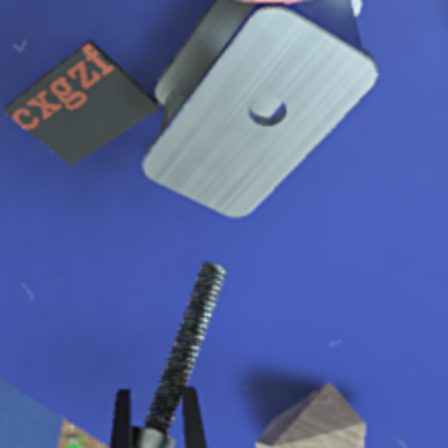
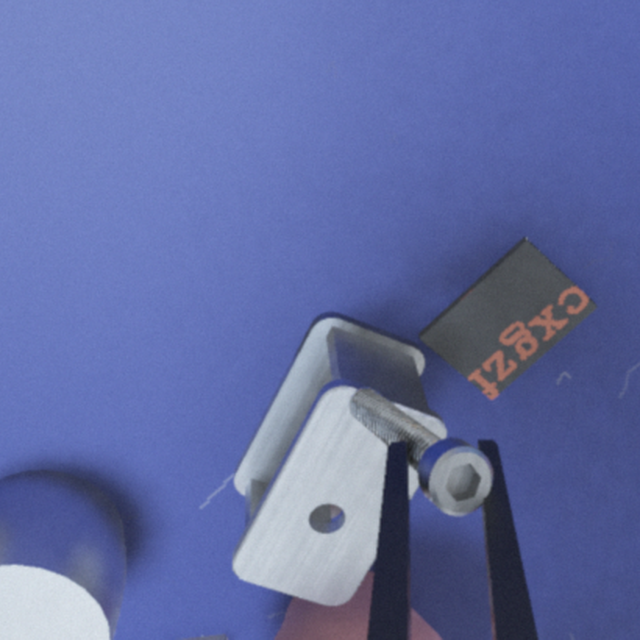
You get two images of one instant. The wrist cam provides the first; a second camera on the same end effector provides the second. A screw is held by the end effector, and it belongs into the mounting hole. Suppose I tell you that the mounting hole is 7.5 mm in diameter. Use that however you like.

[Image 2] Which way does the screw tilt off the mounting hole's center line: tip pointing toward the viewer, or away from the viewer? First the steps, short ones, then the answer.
Tip at [364, 403]
30 mm back along its center line: [428, 455]
If it were straight, that would be at [387, 522]
The difference has a component of 49.6 px toward the viewer
At about 5.55 px/mm, that's 49.6 / 5.55 = 8.9 mm
Its rear end leans asin(8.9 / 30) = 17° that way, so its tip points away from the viewer
Answer: away
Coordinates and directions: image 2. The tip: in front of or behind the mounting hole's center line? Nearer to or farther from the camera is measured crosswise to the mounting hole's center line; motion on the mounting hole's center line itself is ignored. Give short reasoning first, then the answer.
Image 2: tip at [364, 403], mounting hole at [327, 518]
Image 1: tip at [214, 267], mounting hole at [267, 111]
Let g be the gap along the axis, d the offset away from image 2's camera, and s the offset to the right in image 2
s ≈ 9.9 mm
In image 2 it looks -18.1 mm out along the axis: 0.66 g + 0.75 d - 0.03 s = -18.1
In image 1 it looks 32.9 mm out along the axis: 0.62 g - 0.79 d - 0.03 s = 32.9
Solving: g = 11.0 mm, d = -33.4 mm
Answer: in front
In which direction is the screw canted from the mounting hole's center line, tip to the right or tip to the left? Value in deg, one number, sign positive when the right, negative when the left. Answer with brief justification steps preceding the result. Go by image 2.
Tip at [364, 403]
30 mm back along its center line: [428, 455]
If it were straight, that would be at [387, 522]
The difference has a component of 50.5 px to the right
At about 6.85 px/mm, that's 50.5 / 6.85 = 7.4 mm
Its rear end leans asin(7.4 / 30) = 14° that way, so its tip points to the left
Answer: -14
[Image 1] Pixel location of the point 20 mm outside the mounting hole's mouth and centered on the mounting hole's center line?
[267, 184]
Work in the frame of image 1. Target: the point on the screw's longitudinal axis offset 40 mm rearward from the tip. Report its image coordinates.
[149, 446]
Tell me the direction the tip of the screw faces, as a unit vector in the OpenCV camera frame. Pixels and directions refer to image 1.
[0.37, -0.85, 0.38]
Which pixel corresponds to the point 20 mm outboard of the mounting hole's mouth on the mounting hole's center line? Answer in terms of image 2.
[335, 596]
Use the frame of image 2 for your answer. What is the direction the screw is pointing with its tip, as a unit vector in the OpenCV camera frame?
[-0.29, -0.02, 0.96]
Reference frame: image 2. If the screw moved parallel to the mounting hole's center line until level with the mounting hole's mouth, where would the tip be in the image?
[357, 368]
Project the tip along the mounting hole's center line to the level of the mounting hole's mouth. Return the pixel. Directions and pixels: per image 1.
[217, 228]
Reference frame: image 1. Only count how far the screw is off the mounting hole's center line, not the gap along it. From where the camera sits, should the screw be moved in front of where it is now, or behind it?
in front
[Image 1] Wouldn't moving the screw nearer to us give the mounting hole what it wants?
Yes
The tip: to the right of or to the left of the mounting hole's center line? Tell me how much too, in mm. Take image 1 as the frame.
left, 9.4 mm
